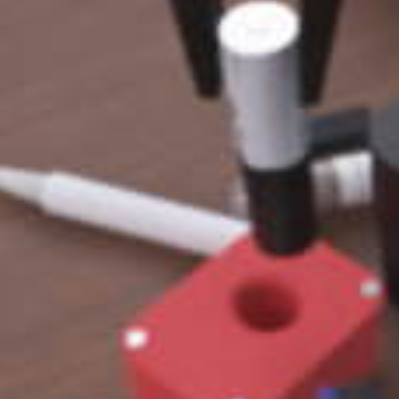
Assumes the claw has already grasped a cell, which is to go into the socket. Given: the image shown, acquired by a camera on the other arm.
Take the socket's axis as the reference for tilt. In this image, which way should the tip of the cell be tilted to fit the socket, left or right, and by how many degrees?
Left, 5 degrees
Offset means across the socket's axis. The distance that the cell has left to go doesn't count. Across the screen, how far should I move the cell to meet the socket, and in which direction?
5.6 mm to the left
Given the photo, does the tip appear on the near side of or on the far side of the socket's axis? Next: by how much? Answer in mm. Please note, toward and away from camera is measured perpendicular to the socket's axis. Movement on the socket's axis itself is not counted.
far side, 1.0 mm
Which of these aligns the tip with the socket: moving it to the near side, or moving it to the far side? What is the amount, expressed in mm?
near side, 1.0 mm
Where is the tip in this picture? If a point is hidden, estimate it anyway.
(286,235)
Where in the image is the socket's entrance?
(268,303)
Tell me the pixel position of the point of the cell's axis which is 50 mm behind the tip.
(265,83)
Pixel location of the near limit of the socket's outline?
(269,328)
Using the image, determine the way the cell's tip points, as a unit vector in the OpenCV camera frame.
[0.10, 0.55, 0.83]
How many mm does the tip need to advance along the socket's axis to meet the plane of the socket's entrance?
25.9 mm
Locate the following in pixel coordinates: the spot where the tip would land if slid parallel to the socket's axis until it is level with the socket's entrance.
(287,299)
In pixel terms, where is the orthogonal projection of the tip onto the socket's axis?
(265,238)
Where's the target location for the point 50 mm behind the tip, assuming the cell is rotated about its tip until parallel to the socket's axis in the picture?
(282,81)
